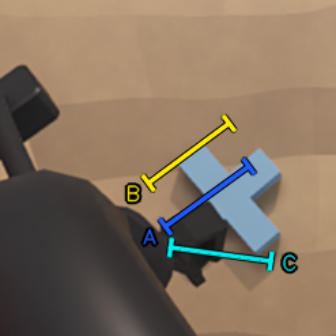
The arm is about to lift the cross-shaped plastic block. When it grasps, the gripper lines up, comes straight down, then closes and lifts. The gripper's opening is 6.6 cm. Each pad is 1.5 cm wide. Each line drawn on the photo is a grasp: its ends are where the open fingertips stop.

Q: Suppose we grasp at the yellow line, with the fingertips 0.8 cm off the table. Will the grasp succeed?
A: Yes.
